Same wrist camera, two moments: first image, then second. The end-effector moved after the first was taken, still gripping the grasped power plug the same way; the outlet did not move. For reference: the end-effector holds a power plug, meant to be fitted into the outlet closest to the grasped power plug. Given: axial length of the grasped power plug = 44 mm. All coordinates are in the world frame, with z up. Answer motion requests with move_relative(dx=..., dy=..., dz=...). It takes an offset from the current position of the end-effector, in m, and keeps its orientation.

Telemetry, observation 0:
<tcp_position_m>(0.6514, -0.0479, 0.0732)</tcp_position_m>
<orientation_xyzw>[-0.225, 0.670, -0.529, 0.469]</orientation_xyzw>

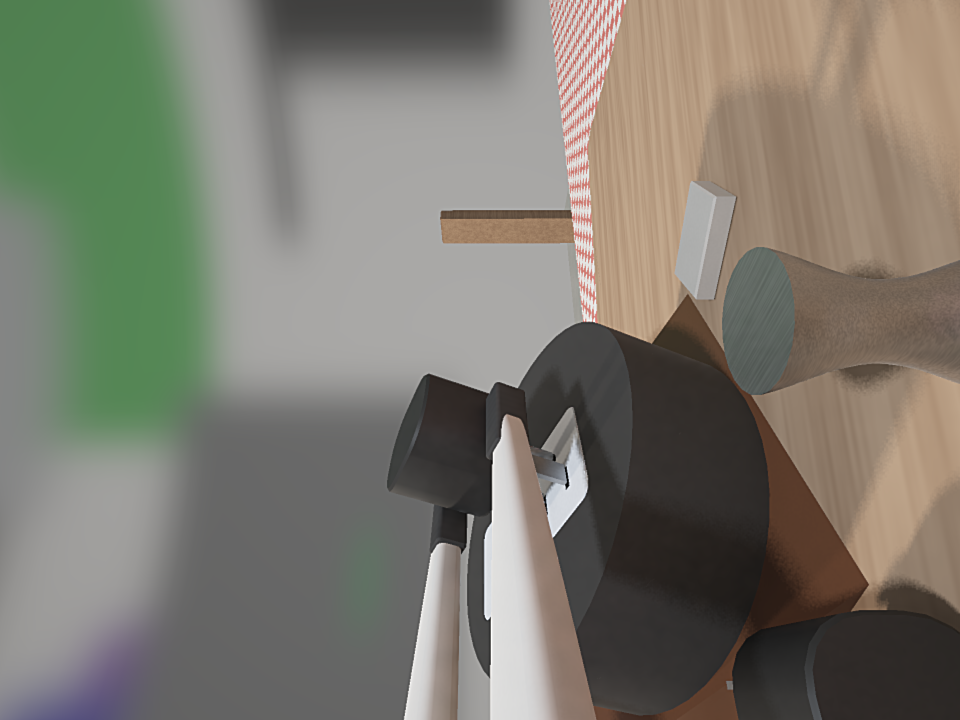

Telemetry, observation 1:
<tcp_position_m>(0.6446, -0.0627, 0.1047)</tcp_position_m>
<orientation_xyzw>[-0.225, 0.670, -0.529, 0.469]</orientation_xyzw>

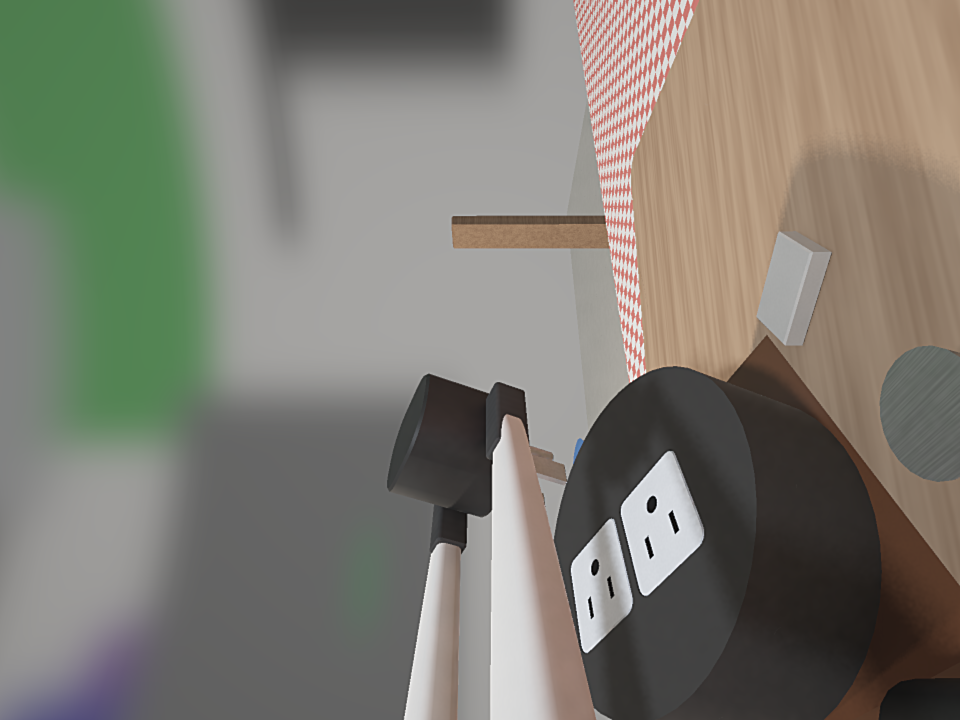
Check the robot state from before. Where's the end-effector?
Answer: (0.6446, -0.0627, 0.1047)
